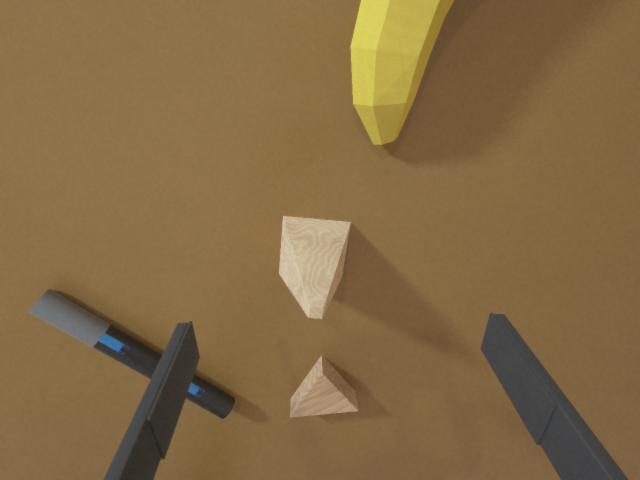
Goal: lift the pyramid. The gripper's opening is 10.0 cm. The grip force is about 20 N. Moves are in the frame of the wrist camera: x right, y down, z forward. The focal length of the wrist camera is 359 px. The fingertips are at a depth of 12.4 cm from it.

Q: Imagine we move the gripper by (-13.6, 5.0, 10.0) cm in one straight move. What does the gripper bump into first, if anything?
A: Nothing

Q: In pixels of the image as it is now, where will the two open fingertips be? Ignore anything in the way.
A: (32, 376) and (194, 371)

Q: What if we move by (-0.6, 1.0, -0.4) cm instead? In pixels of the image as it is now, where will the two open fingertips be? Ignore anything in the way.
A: (174, 374) and (473, 364)

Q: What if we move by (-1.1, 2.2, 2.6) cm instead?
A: (190, 376) and (430, 368)

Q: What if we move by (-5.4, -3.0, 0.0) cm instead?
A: (37, 251) and (329, 245)

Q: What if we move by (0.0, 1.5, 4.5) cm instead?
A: (229, 345) and (441, 339)

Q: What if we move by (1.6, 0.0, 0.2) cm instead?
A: (245, 337) and (528, 329)

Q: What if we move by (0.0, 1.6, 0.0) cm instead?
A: (196, 386) and (484, 377)

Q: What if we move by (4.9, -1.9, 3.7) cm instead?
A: (334, 274) and (555, 268)
